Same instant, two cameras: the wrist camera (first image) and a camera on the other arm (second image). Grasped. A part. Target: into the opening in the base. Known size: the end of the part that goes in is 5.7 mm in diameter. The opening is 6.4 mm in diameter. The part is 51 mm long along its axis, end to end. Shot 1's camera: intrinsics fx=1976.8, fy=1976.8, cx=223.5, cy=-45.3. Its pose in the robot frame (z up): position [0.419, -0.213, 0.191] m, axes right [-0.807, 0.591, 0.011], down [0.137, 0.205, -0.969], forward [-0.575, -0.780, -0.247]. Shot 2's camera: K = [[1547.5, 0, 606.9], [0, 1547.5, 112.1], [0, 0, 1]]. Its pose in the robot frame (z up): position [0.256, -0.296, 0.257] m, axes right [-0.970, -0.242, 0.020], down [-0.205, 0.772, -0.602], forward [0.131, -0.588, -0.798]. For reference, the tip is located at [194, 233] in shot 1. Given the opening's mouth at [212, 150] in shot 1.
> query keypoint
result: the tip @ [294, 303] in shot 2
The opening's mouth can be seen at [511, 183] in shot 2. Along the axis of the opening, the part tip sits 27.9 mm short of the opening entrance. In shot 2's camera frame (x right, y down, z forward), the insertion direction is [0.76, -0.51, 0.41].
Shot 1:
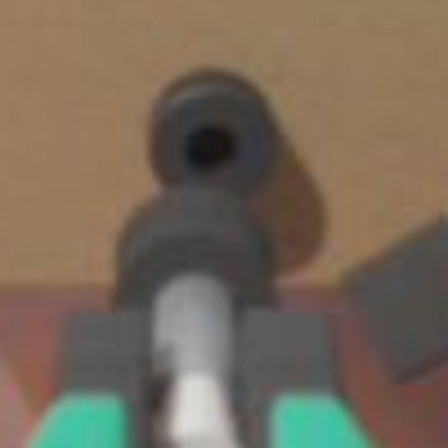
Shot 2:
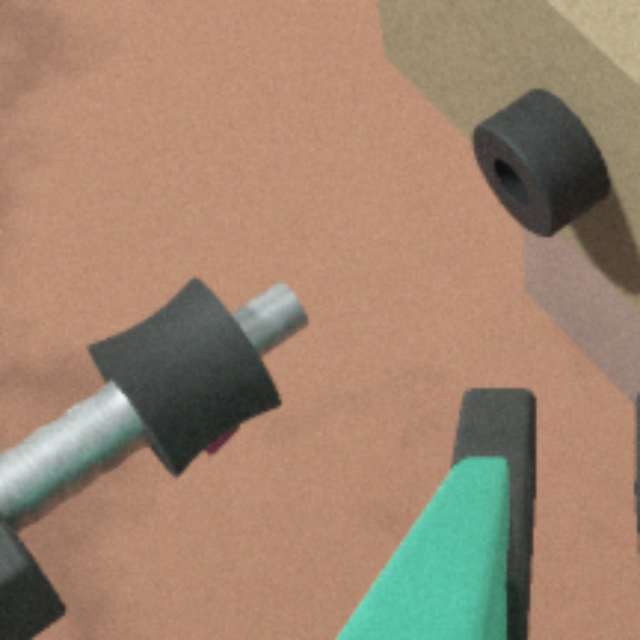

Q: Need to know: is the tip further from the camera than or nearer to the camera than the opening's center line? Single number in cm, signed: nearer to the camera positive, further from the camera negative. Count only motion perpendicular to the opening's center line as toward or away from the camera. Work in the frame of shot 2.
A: -0.03
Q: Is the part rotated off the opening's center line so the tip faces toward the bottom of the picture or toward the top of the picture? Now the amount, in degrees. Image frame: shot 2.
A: Down, 0.1°
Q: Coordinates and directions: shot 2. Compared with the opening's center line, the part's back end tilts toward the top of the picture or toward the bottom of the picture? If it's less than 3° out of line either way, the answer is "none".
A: none
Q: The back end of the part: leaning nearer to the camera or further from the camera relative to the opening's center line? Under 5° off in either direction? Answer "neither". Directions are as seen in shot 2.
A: neither
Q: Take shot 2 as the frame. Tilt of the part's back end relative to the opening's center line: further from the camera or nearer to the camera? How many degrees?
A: Nearer, 0.1°
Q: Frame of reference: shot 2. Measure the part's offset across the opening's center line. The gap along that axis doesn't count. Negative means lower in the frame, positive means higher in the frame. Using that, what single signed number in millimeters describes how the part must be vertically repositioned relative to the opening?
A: -2.4 mm
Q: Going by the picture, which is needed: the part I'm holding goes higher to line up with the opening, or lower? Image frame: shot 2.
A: lower
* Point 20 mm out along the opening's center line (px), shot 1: [214, 213]
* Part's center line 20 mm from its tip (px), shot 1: [195, 314]
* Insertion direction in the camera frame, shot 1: [-0.02, -0.25, 0.97]
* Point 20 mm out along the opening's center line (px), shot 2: [368, 280]
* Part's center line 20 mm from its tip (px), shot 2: [130, 413]
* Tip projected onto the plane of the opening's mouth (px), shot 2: [498, 166]
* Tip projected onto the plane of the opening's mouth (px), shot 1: [193, 143]
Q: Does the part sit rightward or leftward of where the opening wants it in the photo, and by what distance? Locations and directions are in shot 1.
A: Leftward, 2.2 mm
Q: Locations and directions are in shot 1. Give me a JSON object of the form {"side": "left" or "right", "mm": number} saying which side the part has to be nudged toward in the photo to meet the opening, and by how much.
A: {"side": "right", "mm": 2.2}
